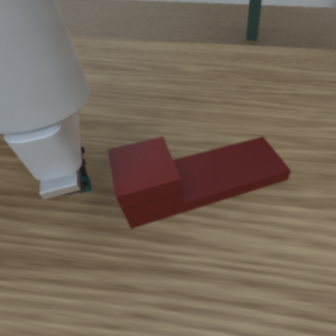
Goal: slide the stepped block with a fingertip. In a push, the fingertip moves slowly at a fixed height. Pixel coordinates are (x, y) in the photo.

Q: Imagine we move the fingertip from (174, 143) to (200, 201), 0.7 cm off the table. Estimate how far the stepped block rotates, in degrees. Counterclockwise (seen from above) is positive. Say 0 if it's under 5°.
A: -26
